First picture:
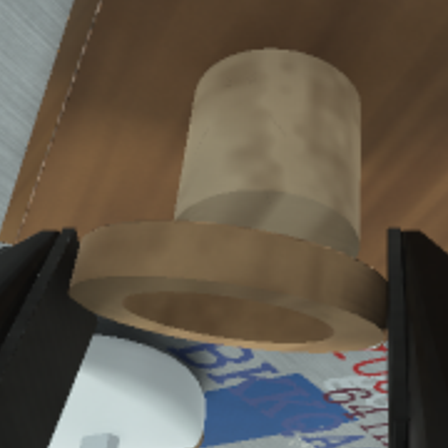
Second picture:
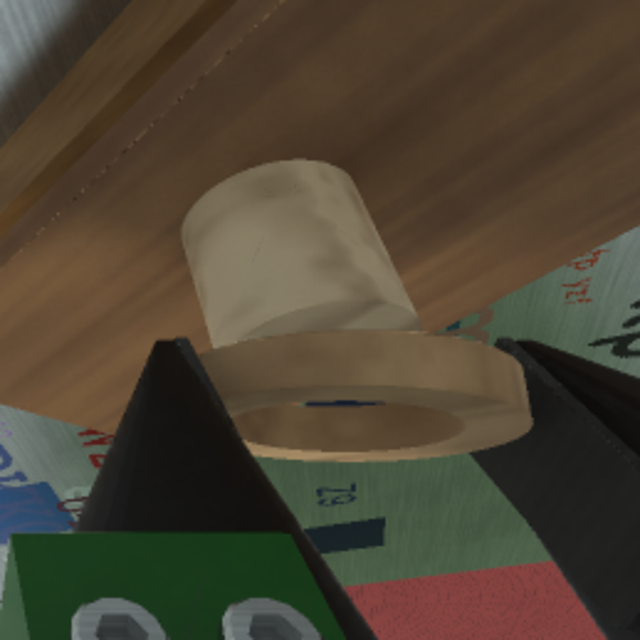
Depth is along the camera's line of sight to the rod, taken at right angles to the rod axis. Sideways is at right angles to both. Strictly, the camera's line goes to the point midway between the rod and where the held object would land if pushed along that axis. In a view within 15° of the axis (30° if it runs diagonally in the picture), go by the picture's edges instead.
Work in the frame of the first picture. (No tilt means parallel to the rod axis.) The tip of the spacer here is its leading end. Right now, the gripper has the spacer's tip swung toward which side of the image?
Right
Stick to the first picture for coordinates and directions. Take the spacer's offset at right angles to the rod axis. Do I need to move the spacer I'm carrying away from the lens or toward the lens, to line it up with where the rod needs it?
I need to move it away from the lens.
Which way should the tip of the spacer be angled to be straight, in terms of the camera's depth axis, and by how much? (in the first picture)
Away from the camera, 16°
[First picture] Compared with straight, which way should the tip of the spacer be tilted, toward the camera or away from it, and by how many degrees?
Away from the camera, 16°
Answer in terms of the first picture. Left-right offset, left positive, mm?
2.8 mm
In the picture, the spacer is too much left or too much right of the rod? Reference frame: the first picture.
Too much left
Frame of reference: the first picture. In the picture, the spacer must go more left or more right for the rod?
More right
